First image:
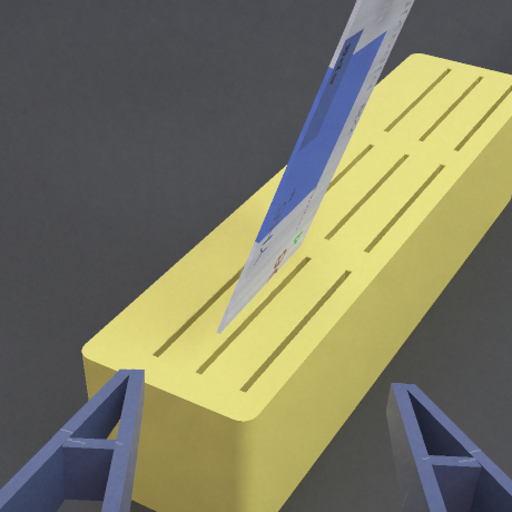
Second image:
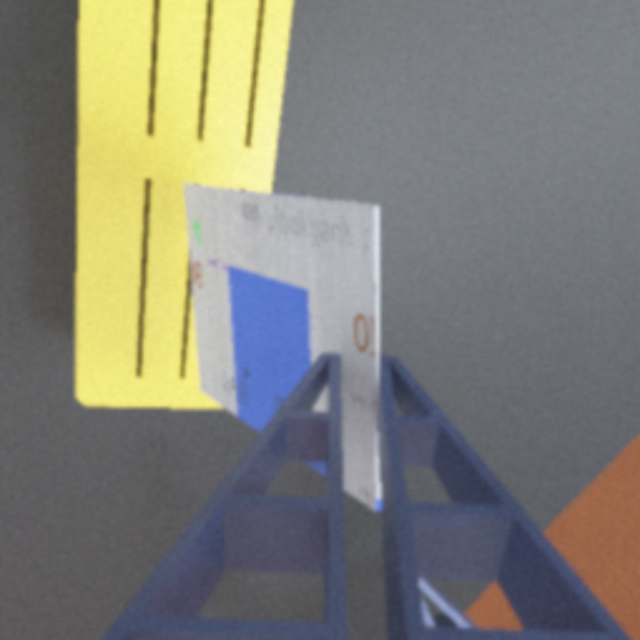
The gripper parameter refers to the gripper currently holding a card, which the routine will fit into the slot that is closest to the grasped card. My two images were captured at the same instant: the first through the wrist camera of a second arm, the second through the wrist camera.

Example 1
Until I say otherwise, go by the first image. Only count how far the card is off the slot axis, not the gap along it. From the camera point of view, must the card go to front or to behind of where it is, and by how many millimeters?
To front, 0.9 mm
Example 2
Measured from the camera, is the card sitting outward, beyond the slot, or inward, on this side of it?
Outward
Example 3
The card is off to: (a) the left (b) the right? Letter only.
b
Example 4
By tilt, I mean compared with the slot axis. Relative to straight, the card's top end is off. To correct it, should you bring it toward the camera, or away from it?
toward
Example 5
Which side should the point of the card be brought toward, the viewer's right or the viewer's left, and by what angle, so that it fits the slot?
The viewer's right, 19°
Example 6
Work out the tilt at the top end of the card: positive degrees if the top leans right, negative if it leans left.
+19°
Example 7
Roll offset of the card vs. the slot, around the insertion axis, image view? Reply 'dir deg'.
ccw 6
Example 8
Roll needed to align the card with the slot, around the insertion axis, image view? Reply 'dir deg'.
cw 6
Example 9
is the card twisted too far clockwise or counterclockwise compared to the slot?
counterclockwise
